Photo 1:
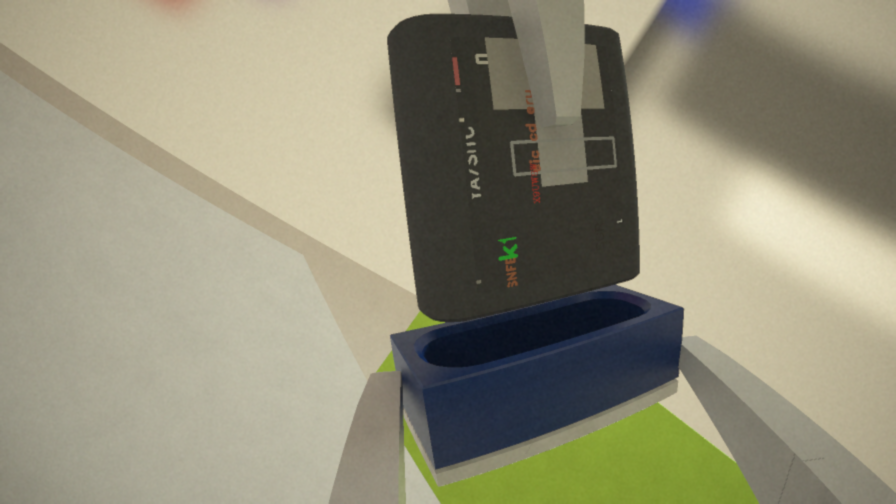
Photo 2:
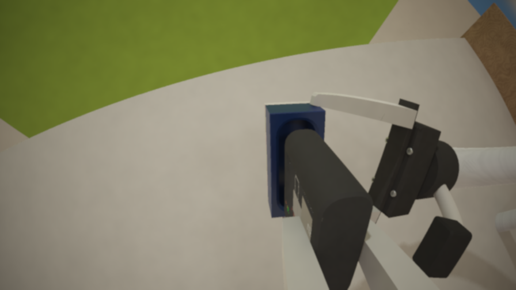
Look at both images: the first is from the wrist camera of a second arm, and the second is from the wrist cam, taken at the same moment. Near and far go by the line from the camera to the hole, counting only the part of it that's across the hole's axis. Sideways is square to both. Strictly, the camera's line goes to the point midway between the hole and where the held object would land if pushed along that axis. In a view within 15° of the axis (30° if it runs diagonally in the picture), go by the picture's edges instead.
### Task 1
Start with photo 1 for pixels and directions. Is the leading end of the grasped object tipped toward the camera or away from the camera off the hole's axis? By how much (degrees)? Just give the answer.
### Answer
Toward, 1°

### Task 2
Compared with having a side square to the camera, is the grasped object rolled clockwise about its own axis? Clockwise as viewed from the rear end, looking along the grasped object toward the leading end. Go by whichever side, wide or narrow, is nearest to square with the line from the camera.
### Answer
No

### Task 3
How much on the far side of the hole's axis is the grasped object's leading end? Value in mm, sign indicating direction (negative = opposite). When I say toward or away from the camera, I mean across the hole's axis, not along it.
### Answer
-0.6
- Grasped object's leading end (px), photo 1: [537, 291]
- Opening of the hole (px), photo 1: [541, 323]
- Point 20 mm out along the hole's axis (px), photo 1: [535, 233]
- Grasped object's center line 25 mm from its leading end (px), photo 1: [528, 173]
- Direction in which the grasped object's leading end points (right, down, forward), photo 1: [0.11, 0.98, 0.18]
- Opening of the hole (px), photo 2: [297, 169]
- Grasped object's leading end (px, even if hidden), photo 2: [301, 177]
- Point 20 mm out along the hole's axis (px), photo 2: [306, 189]
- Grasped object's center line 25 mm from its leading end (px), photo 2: [314, 206]
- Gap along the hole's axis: 7.6 mm
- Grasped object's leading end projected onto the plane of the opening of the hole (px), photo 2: [297, 170]
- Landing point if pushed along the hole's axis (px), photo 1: [539, 324]
